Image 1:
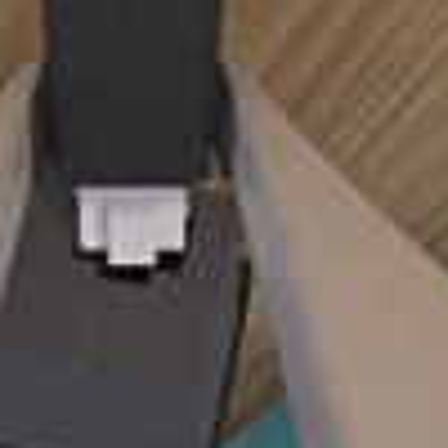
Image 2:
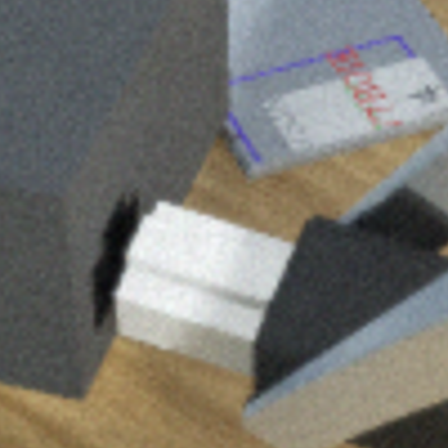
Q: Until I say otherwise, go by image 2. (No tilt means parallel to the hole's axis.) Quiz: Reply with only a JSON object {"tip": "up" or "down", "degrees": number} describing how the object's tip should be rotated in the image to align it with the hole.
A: {"tip": "down", "degrees": 6}
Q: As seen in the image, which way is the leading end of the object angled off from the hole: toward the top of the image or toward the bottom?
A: top
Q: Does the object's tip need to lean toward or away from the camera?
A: It needs to lean away from the camera.
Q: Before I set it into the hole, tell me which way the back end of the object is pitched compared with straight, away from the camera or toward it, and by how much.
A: Away from the camera by 3°
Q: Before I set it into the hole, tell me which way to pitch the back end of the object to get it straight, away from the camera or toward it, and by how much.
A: Toward the camera by 3°
